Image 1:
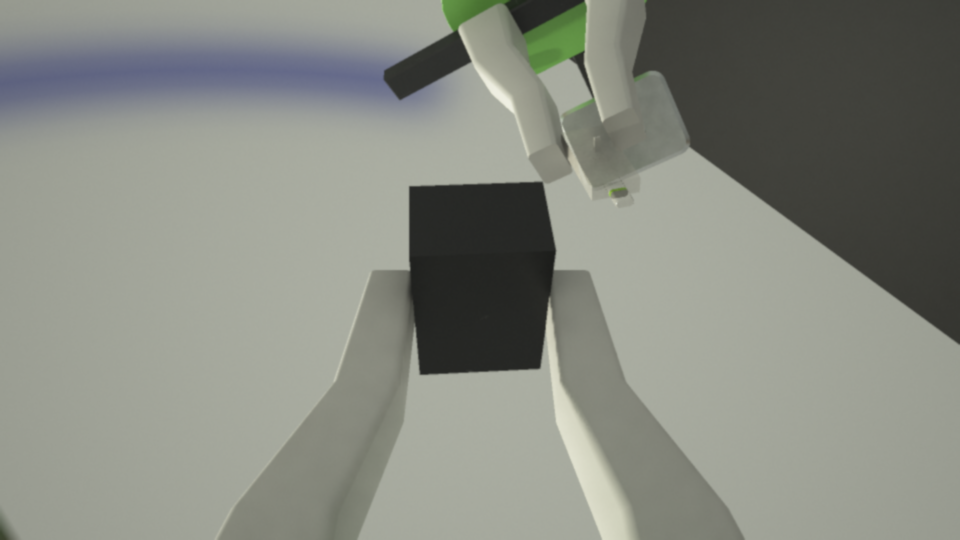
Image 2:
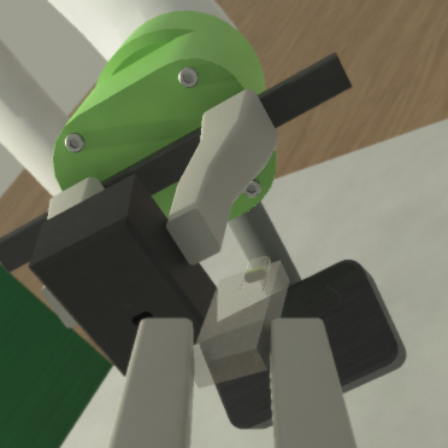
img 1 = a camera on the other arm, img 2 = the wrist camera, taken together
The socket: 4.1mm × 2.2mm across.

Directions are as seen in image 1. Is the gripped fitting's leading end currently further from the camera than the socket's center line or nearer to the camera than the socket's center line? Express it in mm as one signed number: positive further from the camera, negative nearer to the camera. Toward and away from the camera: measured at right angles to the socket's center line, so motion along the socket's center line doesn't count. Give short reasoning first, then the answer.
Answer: Image 1: tip at (625, 203), socket at (481, 228)
Image 2: tip at (259, 262), socket at (142, 318)
Let g be the gap along the axis, d the offset away from image 1's camera, and s the offset to the right in image 1
s ≈ 25.9 mm
In image 1 it looks 2.1 mm out along the axis: 0.7 g - 0.7 d + 0.11 s = 2.1
In image 2 it looks 16.7 mm across the axis (right is positive): -0.43 d + 0.9 s = 16.7
Solving: g = 14.3 mm, d = 15.4 mm
Answer: +15.4
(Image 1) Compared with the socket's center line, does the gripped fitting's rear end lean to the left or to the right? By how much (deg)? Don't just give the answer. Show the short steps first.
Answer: Tip at (625, 203)
20 mm back along its center line: (593, 152)
If it were straight, that would be at (605, 139)
The difference has a component of 14.7 px to the left
At about 4.78 px/mm, that's 14.7 / 4.78 = 3.1 mm
Its rear end leans asin(3.1 / 20) = 9° that way, so its tip points to the right
Answer: Left, 9°
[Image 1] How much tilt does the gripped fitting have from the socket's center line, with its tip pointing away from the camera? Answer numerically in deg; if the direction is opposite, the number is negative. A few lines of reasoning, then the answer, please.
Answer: Tip at (625, 203)
20 mm back along its center line: (593, 152)
If it were straight, that would be at (605, 139)
The difference has a component of 8.9 px further from the camera
At about 3.65 px/mm, that's 8.9 / 3.65 = 2.4 mm
Its rear end leans asin(2.4 / 20) = 7° that way, so its tip points nearer to the camera
Answer: -7
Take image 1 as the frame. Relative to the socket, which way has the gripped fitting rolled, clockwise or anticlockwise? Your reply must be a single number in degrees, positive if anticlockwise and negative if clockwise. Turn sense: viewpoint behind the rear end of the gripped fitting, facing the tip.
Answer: -5
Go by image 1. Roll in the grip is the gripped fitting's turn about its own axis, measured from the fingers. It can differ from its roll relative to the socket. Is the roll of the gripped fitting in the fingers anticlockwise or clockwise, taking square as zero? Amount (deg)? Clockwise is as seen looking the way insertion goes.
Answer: Anticlockwise, 25°
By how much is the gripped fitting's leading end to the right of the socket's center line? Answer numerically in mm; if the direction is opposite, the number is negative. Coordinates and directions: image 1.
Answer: +25.9
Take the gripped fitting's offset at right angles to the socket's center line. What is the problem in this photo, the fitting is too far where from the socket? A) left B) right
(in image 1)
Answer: B
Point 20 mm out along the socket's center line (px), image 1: (474, 153)
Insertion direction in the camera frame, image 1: [0.07, 0.74, -0.67]
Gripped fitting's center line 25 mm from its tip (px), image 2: (230, 357)
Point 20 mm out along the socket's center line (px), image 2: (132, 393)
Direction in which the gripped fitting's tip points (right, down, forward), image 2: [0.16, -0.55, 0.82]
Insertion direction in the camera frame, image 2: [-0.02, -0.62, 0.78]
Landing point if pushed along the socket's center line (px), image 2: (257, 214)
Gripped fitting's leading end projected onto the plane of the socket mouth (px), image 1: (641, 257)
